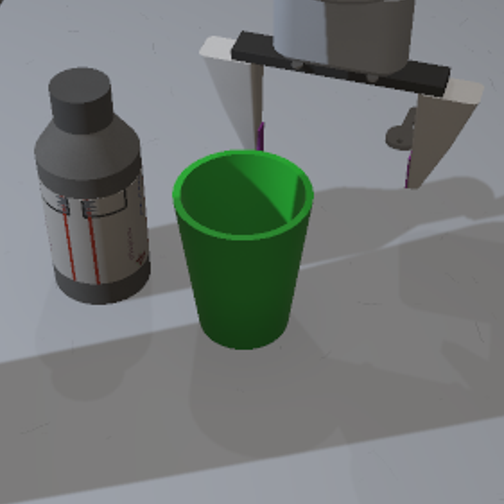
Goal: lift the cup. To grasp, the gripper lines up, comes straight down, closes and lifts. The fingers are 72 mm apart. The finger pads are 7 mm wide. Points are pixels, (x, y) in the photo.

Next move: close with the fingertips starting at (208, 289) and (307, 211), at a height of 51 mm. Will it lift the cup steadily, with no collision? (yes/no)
yes
